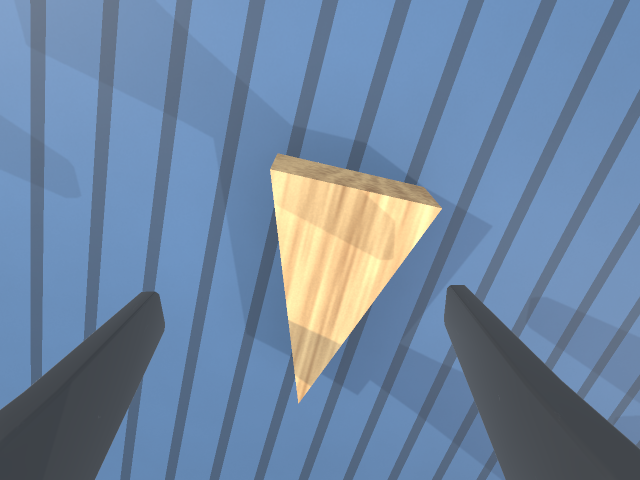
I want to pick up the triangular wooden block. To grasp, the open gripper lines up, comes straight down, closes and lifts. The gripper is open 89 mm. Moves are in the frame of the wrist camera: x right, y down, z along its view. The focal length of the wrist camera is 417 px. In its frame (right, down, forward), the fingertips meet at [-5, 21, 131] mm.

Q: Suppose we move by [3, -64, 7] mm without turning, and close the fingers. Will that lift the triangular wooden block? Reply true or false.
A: false

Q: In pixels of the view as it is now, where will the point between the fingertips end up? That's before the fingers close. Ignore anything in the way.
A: [312, 110]

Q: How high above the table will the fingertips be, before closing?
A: 14 mm

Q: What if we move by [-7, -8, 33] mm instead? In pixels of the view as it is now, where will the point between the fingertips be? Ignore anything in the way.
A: [288, 272]
